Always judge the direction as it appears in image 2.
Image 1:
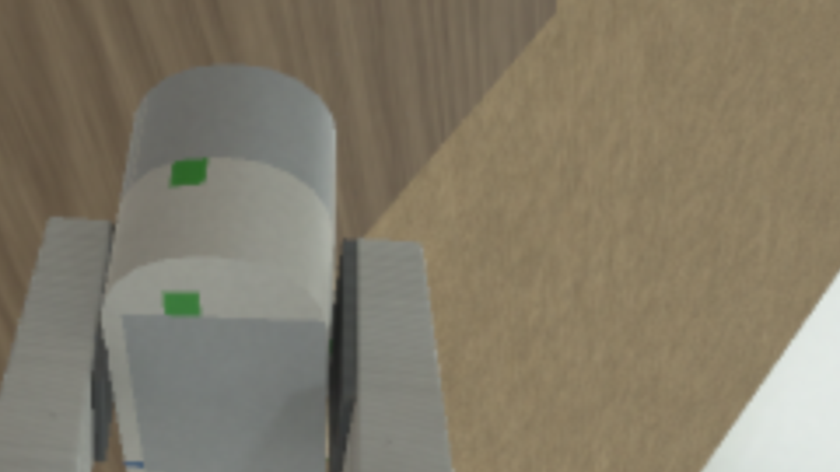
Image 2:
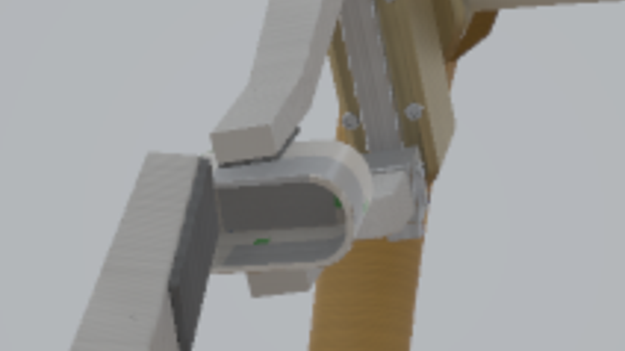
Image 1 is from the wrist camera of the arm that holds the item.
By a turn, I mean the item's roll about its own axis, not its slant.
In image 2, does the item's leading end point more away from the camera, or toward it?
toward

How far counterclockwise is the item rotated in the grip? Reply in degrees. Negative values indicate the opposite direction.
-5

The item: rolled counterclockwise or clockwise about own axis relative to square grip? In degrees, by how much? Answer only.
clockwise, 5°
